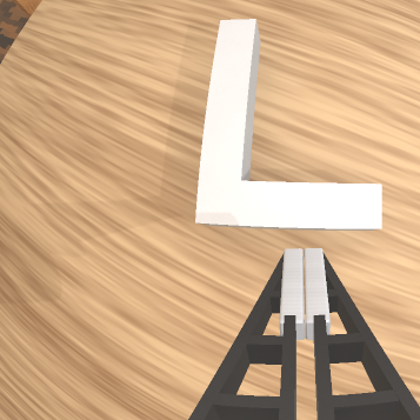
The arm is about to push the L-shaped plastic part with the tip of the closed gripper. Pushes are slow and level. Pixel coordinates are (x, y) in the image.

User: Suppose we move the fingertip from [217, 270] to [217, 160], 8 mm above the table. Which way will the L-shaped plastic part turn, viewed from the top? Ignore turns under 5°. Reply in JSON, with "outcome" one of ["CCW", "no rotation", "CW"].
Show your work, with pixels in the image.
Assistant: In the image, it goes mostly up.
The center of mass is at [258, 149].
The push's line passes left of the center of mass.
Pushing up, left of the center of mass, turns it clockwise.
Answer: {"outcome": "CW"}
